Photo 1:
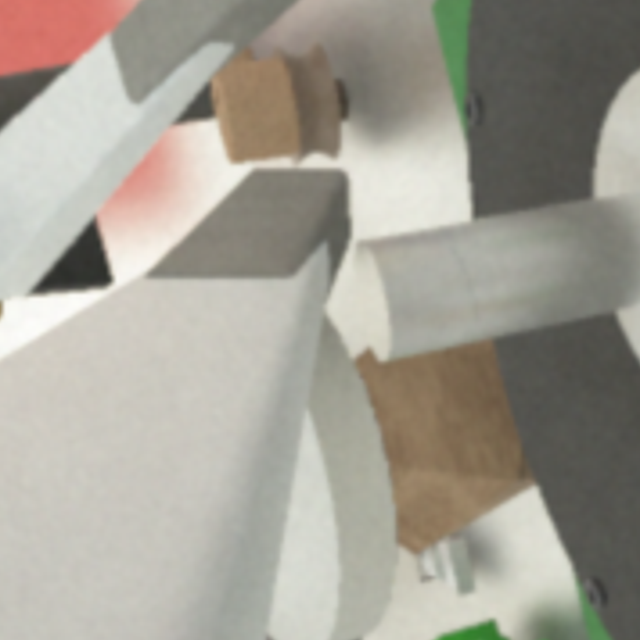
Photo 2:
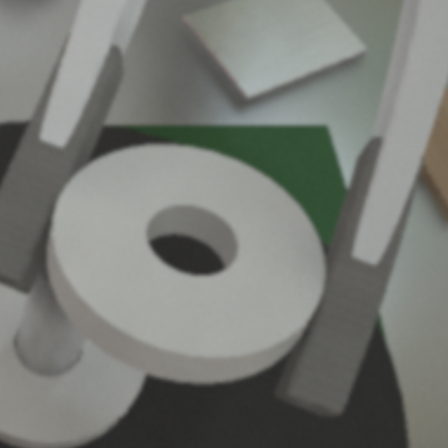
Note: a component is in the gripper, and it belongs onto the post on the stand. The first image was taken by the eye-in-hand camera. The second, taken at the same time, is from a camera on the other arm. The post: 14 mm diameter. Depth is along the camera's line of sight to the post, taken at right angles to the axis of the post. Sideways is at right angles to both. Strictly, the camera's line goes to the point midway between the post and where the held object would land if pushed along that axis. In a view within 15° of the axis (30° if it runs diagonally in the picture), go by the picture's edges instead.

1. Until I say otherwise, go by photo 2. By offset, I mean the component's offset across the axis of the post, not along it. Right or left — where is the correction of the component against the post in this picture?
Left
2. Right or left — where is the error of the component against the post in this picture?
Right
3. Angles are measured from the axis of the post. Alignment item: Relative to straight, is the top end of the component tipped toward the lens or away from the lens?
The top end is tipped 12.9° away from the lens.
